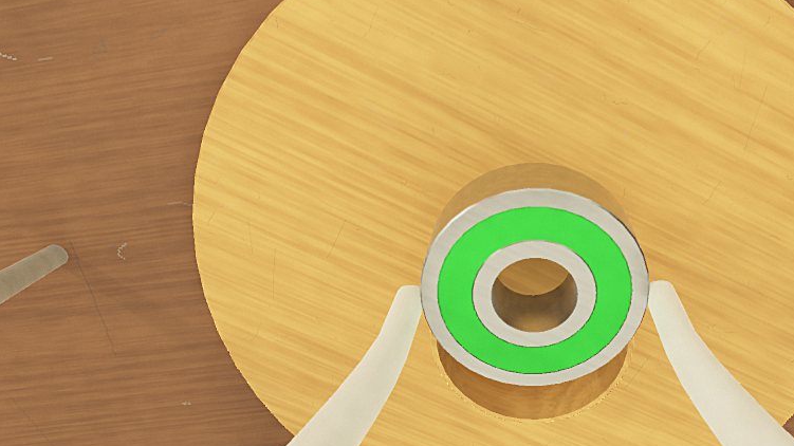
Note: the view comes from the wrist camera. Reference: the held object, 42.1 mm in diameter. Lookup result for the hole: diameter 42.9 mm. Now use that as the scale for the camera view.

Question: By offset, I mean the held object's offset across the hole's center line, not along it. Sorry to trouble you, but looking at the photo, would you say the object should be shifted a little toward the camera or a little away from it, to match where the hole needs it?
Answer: away

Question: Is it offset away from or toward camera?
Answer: Toward

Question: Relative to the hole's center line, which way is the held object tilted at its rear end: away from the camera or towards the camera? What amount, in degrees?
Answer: 3.5° away

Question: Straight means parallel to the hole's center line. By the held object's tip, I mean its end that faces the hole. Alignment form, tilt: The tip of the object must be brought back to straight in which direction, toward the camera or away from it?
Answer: The tip must be brought back 3.5° away from the camera.
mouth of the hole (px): (531, 341)
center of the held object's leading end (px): (532, 261)
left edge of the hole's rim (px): (436, 342)
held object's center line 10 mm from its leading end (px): (533, 286)
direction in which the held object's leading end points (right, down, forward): [0.01, -0.45, 0.89]
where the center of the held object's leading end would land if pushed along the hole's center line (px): (532, 254)
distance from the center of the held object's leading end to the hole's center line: 21 mm
